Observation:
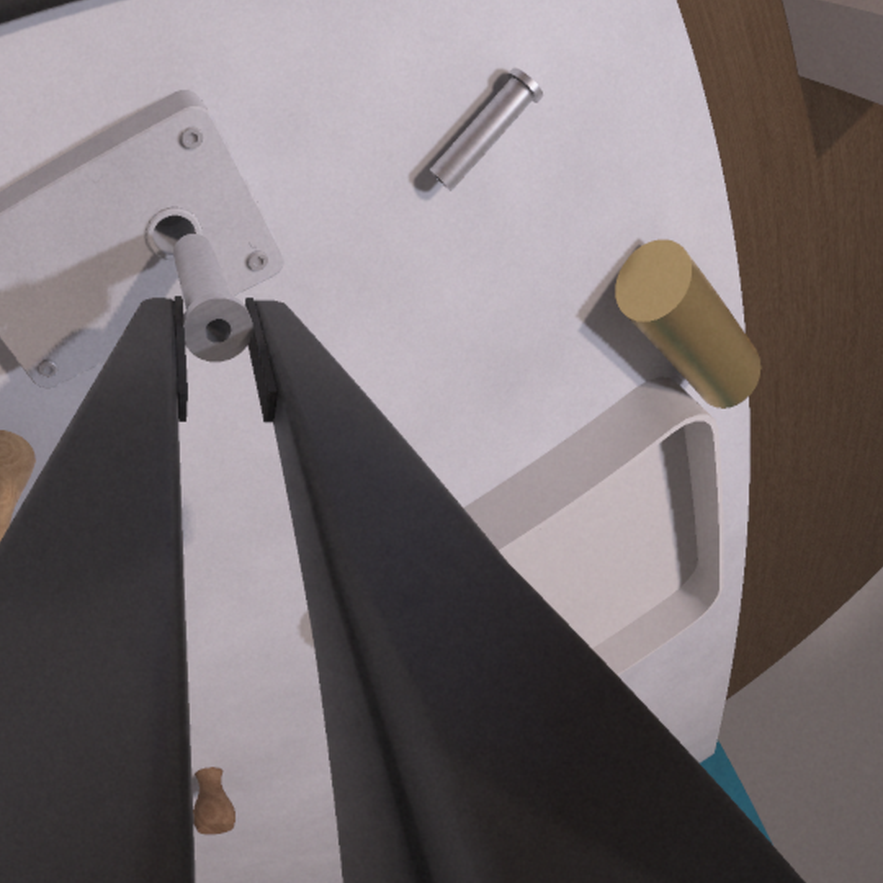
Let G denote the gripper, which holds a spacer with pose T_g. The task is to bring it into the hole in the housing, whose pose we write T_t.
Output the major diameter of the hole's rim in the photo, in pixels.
43 px
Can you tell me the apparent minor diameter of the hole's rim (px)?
40 px
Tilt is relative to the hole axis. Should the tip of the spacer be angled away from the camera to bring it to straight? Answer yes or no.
no
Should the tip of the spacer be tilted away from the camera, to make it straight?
No
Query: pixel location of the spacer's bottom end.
(193, 252)
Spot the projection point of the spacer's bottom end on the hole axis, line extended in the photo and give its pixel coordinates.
(179, 256)
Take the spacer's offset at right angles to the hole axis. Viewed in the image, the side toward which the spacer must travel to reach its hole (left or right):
Left
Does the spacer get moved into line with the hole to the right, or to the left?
left
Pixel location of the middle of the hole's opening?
(174, 235)
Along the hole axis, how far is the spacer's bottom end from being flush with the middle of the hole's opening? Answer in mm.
11 mm
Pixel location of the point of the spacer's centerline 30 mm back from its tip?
(214, 320)
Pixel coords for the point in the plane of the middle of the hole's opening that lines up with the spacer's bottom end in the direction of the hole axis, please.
(187, 231)
